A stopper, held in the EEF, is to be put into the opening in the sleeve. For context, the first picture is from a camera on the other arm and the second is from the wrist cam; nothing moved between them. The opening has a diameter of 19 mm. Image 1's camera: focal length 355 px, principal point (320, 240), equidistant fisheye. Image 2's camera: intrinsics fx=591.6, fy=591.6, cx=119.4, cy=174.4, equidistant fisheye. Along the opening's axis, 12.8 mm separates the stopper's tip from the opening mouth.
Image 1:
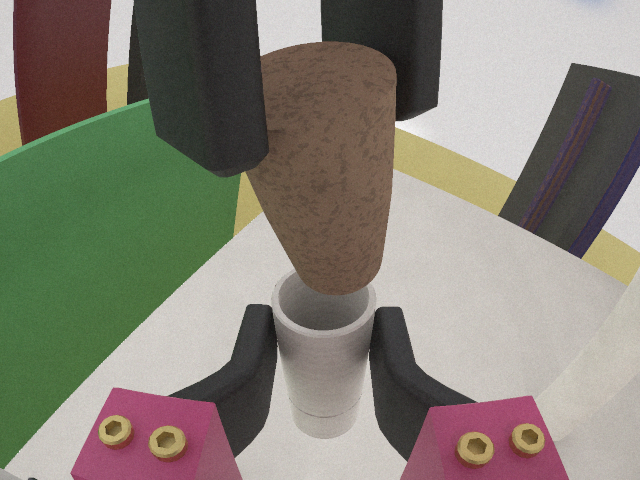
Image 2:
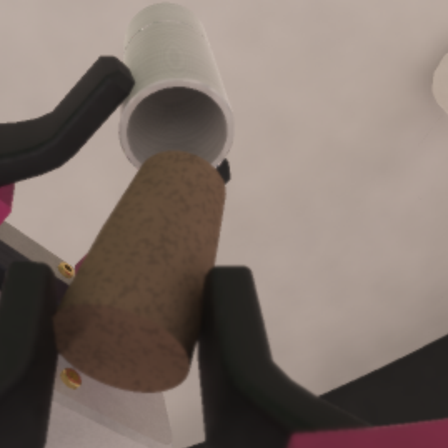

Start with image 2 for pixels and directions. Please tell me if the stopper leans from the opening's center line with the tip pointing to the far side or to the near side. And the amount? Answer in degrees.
near side, 5 degrees

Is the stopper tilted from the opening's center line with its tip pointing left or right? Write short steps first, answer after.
Tip at (181, 187)
30 mm back along its center line: (128, 324)
If it were straight, that would be at (193, 311)
The difference has a component of 67.5 px left
At about 7.47 px/mm, that's 67.5 / 7.47 = 9.0 mm
Its rear end leans asin(9.0 / 30) = 17° that way, so its tip points right
=> right

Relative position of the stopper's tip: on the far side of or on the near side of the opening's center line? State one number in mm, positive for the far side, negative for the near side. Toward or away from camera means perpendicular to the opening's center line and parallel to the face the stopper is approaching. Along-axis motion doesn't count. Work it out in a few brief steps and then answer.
Image 2: tip at (181, 187), opening at (177, 133)
Image 1: tip at (338, 256), opening at (323, 294)
Let g be the gap along the axis, d the offset away from image 2's camera, and s the offset to the right in image 2
s ≈ -0.5 mm
In image 2 it looks 9.4 mm out along the axis: 0.46 g + 0.89 d = 9.4
In image 1 it looks 6.8 mm out along the axis: 0.7 g - 0.47 d + 0.54 s = 6.8
Solving: g = 12.8 mm, d = 4.0 mm
=> 4.0

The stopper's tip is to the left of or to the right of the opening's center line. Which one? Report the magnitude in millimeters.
left, 0.5 mm
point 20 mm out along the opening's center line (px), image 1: (323, 213)
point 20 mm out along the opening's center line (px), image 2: (184, 191)
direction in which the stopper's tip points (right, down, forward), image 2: [0.31, -0.61, 0.73]
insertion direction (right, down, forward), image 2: [0.03, -0.52, 0.85]
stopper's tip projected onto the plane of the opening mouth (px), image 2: (177, 151)
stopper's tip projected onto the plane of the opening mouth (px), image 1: (337, 304)

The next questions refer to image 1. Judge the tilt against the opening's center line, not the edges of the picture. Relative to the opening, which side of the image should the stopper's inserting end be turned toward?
Left

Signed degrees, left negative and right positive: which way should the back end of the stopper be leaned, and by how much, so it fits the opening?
+7°
